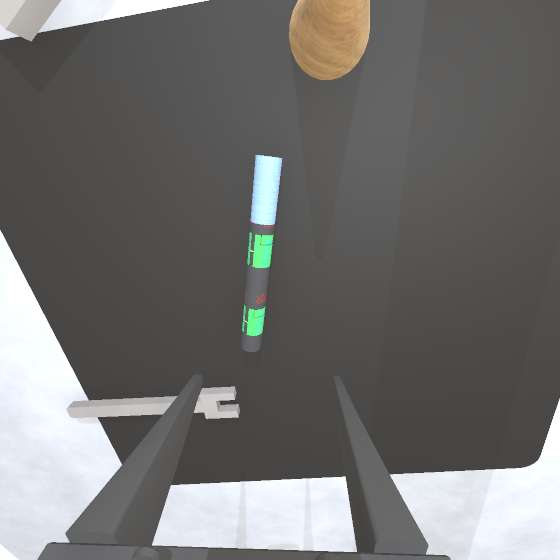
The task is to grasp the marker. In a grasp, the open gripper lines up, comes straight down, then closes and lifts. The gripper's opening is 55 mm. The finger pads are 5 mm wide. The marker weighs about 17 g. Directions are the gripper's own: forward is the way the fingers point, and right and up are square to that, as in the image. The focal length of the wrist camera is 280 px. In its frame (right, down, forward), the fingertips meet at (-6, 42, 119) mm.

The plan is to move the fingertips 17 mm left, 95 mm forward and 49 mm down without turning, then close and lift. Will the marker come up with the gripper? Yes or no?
Yes

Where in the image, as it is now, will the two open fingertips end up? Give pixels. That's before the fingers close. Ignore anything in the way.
(223, 341) and (291, 341)

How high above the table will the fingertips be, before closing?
6 mm

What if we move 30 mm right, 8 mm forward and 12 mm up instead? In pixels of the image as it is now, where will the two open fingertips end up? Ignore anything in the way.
(272, 342) and (400, 343)

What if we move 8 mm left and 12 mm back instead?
(174, 398) and (315, 400)
